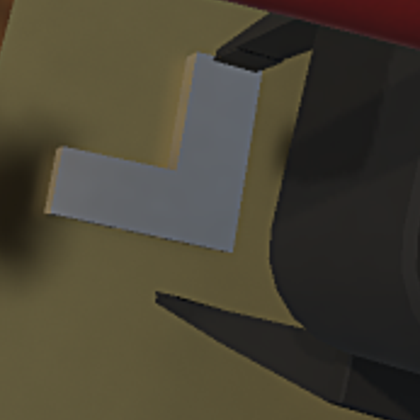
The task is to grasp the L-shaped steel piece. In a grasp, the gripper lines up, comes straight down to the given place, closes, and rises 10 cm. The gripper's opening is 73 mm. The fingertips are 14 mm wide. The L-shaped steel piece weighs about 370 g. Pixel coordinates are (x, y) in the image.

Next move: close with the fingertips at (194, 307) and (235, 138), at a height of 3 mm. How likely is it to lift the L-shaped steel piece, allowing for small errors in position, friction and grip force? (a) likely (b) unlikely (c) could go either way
b
